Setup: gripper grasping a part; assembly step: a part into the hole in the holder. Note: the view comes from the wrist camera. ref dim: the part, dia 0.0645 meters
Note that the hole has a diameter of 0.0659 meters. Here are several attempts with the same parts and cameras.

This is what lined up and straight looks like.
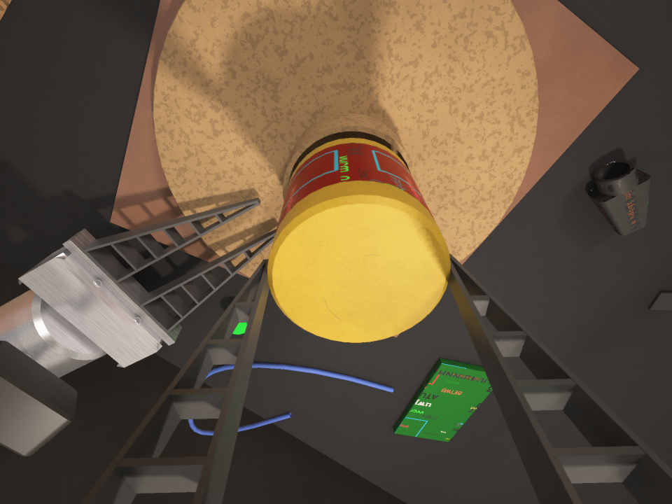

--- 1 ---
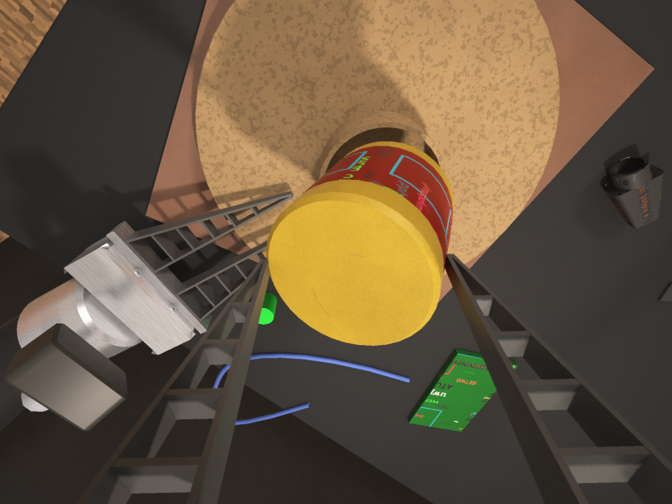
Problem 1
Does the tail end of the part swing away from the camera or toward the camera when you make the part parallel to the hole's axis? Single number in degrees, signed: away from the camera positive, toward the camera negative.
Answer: +8
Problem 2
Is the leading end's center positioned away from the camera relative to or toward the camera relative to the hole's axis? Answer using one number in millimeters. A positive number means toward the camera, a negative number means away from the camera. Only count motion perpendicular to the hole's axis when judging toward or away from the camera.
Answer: 0
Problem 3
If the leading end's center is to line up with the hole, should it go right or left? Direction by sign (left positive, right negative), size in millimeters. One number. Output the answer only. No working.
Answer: 0
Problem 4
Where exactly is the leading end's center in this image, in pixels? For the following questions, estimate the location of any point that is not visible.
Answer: (387, 205)

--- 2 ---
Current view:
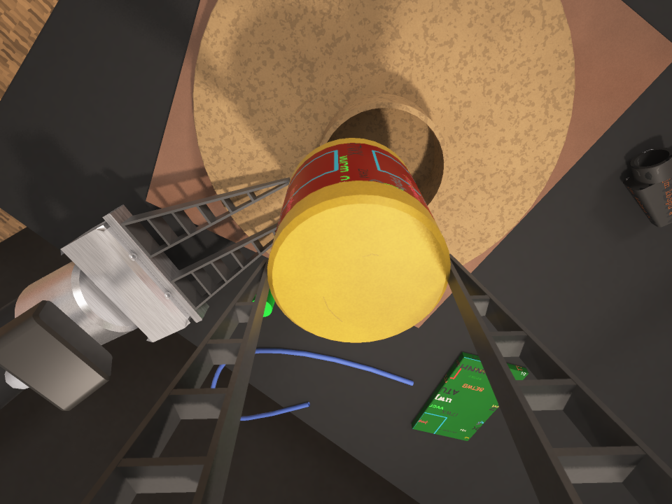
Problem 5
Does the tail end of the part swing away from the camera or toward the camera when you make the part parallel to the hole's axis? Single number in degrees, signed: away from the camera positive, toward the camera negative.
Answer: -1
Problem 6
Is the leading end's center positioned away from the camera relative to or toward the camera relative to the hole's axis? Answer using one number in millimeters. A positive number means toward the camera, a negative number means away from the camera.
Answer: -7
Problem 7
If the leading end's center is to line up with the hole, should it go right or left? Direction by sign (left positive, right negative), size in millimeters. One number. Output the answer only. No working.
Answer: -17
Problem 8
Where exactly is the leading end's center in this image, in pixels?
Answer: (350, 200)

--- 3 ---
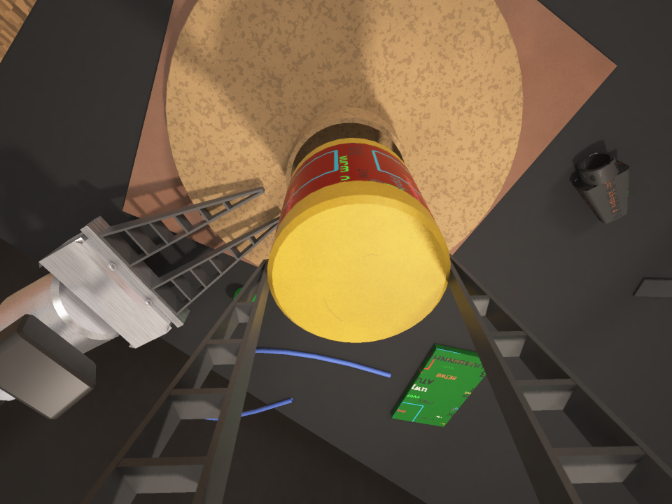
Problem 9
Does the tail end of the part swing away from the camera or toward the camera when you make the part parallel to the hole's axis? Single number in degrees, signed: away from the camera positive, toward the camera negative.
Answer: 0
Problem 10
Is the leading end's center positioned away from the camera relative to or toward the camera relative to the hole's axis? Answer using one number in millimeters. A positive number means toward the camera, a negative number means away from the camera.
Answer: 0
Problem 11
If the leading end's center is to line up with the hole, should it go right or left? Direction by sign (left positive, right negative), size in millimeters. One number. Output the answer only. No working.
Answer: 0
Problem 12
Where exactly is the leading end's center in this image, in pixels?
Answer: (350, 200)
